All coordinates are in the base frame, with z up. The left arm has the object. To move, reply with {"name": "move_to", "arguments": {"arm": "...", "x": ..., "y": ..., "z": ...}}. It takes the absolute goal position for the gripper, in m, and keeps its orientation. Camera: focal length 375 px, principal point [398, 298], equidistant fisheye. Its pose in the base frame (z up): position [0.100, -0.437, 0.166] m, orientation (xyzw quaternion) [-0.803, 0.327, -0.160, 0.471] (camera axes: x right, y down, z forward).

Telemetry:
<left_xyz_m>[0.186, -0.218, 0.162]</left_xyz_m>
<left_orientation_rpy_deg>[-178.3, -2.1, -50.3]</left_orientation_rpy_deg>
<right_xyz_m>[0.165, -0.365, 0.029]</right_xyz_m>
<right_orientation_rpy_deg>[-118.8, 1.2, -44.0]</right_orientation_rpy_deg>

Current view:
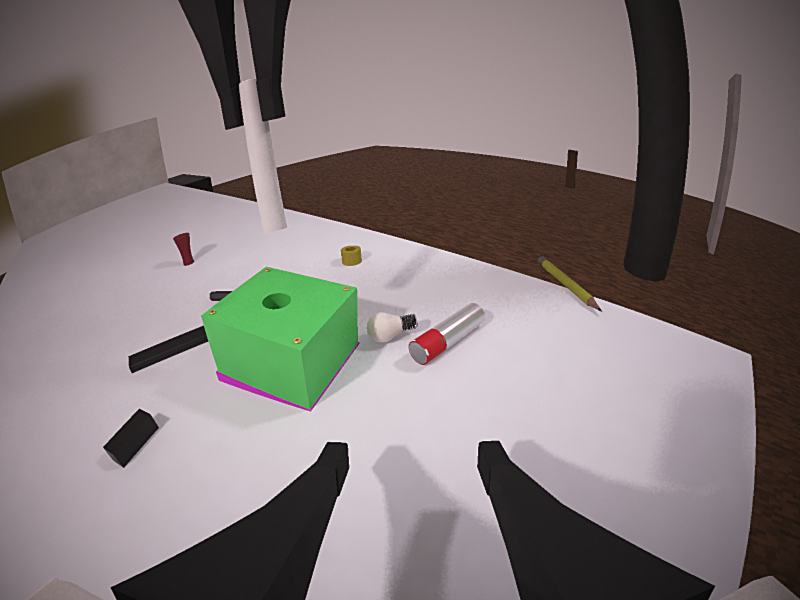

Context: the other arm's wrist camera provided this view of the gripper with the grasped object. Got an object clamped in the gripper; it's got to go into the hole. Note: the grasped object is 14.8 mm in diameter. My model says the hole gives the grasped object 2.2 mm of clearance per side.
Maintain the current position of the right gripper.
{"name": "move_to", "arguments": {"arm": "right", "x": 0.165, "y": -0.365, "z": 0.029}}

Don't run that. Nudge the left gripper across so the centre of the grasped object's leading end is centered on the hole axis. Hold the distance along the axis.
{"name": "move_to", "arguments": {"arm": "left", "x": 0.179, "y": -0.223, "z": 0.162}}

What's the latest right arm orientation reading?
[-118.8, 1.2, -44.0]
